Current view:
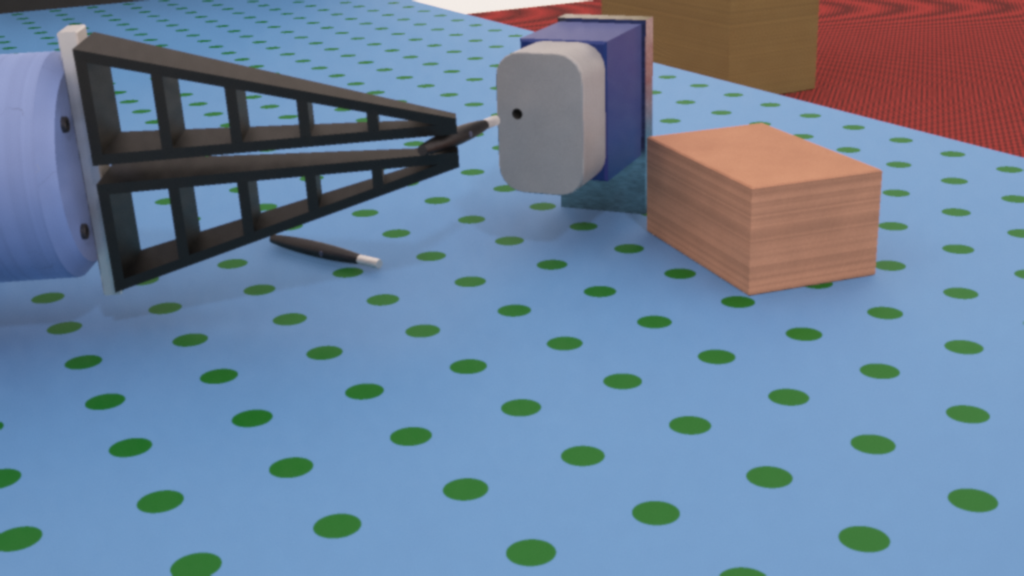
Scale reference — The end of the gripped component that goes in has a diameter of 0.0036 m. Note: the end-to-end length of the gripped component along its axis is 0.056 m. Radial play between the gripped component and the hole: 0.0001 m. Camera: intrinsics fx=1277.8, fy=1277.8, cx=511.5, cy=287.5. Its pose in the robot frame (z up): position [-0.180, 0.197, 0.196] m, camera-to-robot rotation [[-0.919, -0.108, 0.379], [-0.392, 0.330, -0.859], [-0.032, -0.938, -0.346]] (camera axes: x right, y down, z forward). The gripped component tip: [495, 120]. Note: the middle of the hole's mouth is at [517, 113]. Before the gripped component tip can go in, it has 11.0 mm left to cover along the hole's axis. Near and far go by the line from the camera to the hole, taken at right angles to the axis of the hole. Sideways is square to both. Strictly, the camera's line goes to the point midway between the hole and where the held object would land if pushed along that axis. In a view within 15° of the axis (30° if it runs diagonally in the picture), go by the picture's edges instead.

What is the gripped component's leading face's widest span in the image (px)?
10
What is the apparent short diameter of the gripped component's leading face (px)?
9
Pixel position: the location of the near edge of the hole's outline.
[521, 111]
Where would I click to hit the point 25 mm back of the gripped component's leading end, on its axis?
[464, 132]
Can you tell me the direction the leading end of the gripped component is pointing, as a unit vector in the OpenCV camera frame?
[0.39, -0.28, 0.87]
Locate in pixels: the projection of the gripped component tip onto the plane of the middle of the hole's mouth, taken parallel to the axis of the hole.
[508, 113]
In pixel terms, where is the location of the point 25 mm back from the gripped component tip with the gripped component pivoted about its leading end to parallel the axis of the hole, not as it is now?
[465, 136]
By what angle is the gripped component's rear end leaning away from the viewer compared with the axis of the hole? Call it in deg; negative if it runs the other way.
-1
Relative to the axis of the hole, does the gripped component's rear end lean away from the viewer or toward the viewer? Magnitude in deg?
1° toward
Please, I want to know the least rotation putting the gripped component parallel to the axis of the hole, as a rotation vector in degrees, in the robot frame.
[-3, 0, 0]
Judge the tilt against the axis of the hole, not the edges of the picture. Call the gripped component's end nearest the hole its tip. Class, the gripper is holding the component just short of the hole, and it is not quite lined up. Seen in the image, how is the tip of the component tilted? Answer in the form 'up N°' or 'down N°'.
down 3°
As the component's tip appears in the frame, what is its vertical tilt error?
Tip tilted down
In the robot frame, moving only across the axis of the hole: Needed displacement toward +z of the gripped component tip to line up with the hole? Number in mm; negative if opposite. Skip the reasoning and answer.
0.0
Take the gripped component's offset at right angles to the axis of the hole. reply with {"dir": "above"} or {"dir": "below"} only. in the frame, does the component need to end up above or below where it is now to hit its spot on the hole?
{"dir": "below"}
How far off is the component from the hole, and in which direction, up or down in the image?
1.7 mm up
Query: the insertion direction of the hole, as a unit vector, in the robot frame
[0.00, -1.00, 0.00]
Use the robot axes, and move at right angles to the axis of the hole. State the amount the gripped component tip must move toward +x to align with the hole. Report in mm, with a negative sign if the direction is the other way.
-3.5
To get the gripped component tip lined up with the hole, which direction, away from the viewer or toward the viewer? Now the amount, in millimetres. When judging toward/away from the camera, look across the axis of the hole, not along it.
3.1 mm toward
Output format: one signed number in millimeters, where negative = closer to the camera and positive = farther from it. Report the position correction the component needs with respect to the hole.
-3.1
